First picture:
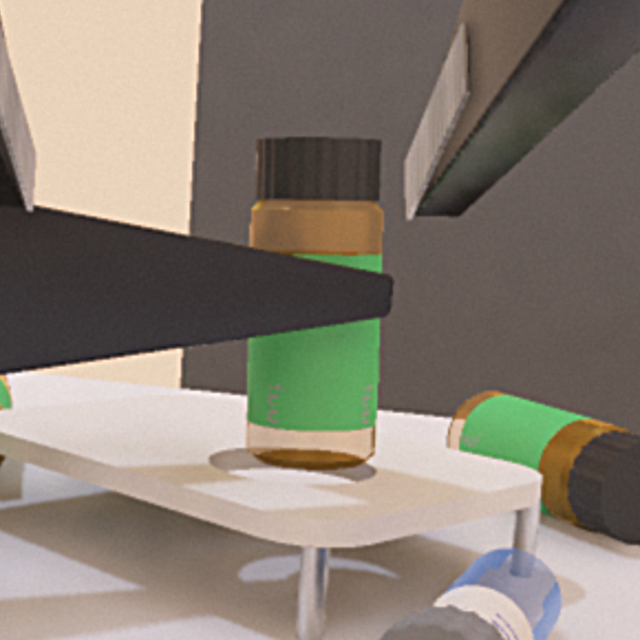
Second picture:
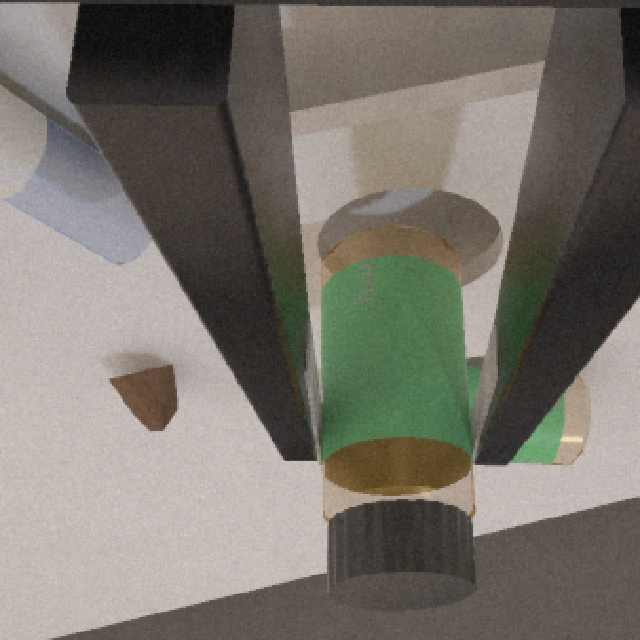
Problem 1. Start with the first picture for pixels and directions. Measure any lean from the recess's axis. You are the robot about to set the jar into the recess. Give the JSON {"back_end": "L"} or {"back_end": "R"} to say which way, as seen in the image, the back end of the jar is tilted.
{"back_end": "L"}
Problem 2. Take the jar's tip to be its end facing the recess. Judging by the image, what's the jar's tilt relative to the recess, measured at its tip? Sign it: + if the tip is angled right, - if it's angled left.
2°
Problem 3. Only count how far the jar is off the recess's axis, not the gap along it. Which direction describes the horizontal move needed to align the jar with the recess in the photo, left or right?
Left
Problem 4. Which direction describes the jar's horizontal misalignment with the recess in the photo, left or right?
Right
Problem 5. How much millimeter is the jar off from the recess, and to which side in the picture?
3.6 mm to the right
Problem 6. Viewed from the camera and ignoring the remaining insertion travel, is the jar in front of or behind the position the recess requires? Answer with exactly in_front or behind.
in_front
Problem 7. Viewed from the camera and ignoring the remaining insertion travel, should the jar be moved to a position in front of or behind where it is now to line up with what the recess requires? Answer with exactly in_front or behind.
behind
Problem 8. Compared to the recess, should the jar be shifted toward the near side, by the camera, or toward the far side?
Toward the far side, 2.0 mm.
